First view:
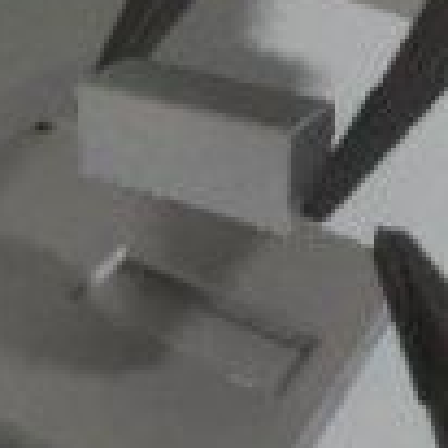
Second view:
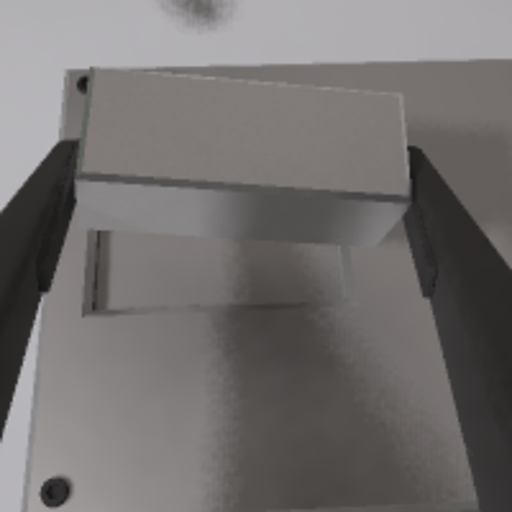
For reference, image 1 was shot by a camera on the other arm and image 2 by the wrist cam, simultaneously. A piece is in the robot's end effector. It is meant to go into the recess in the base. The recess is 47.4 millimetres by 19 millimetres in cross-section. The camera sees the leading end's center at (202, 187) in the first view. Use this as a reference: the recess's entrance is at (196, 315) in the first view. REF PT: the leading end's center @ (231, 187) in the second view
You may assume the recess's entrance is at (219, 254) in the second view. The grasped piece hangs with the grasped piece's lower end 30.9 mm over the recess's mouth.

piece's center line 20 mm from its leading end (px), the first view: (202, 90)
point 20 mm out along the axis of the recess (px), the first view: (204, 239)
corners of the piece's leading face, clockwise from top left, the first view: (87, 174), (134, 146), (323, 200), (284, 235)
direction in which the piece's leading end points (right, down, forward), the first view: [0.01, 0.91, 0.42]
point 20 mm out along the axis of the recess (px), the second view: (217, 209)
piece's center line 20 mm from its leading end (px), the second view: (249, 132)
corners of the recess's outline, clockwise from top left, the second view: (97, 212), (336, 204), (347, 297), (90, 307)
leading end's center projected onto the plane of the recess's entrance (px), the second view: (230, 260)
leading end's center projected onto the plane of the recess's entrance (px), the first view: (190, 307)
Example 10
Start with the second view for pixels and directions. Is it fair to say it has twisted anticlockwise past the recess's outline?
No
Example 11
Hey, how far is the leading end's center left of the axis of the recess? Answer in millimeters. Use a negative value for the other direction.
-2
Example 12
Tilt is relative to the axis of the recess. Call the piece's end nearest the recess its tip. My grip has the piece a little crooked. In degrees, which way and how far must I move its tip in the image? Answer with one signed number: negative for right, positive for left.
-7°
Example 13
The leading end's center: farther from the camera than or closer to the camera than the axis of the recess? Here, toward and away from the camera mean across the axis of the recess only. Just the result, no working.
closer
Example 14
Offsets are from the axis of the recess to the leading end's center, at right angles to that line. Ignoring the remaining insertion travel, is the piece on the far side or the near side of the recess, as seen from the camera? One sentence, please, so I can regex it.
It is on the near side.
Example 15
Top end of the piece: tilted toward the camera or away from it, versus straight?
Toward
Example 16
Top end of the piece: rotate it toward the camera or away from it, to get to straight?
Away
